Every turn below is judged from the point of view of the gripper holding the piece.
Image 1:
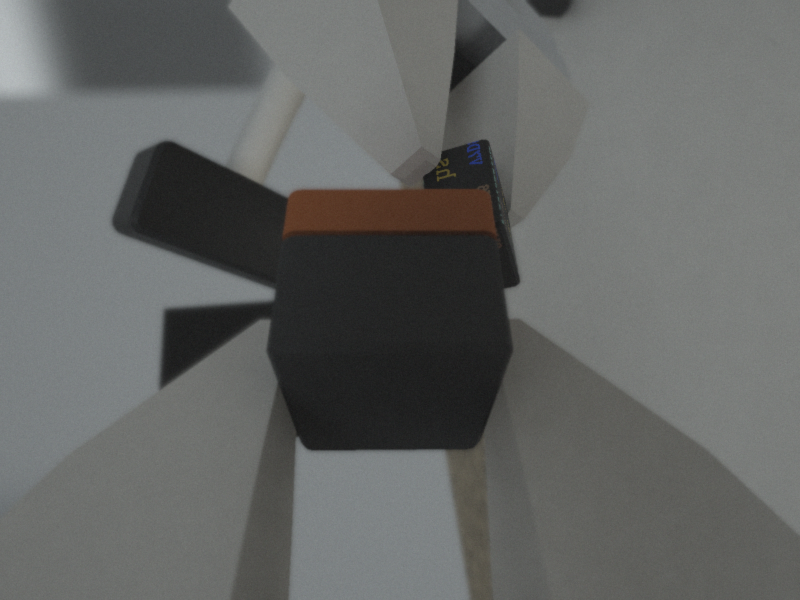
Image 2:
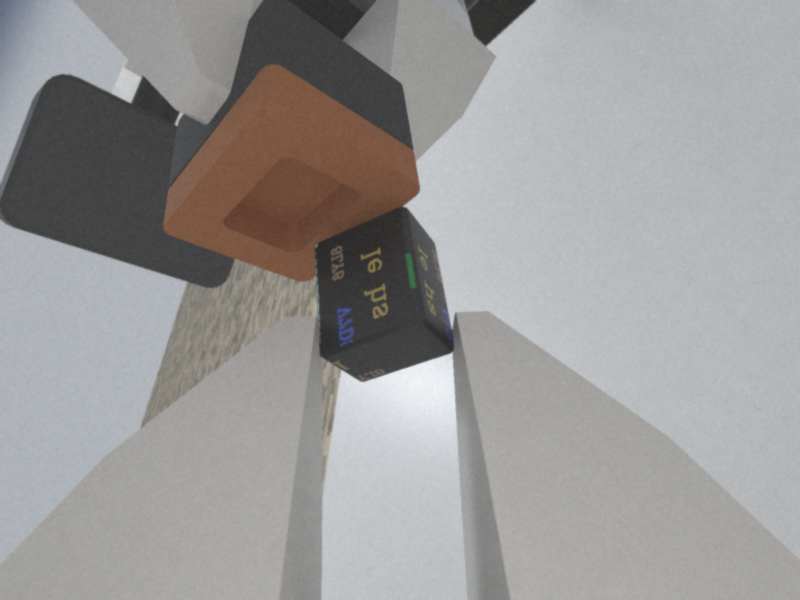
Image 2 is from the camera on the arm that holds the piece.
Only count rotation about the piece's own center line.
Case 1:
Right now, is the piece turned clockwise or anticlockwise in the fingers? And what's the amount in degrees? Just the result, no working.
27 degrees anticlockwise
